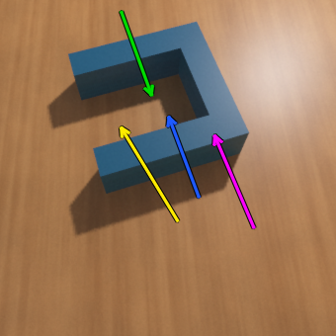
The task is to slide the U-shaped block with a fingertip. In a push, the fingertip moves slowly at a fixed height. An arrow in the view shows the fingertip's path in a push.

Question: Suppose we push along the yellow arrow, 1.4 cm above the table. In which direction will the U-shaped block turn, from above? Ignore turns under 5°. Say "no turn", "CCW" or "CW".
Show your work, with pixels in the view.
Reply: The push goes from [177, 220] to [121, 127].
In the view, it goes mostly up.
The center of mass is at [165, 100].
The push's line passes left of the center of mass.
Pushing up, left of the center of mass, turns it clockwise.
Answer: CW
